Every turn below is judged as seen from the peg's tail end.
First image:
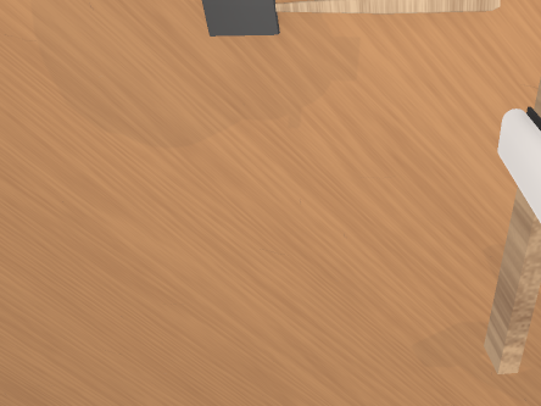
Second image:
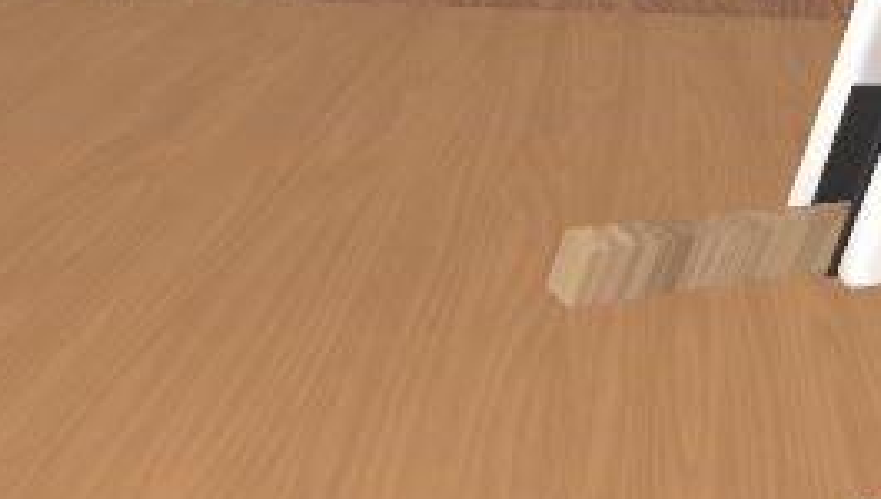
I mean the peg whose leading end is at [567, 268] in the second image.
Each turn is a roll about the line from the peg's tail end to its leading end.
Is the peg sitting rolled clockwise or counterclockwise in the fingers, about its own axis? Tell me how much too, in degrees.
7 degrees counterclockwise

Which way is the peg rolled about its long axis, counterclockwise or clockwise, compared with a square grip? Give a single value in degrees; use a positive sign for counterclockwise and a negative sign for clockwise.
7

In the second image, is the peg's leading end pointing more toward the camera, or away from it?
toward
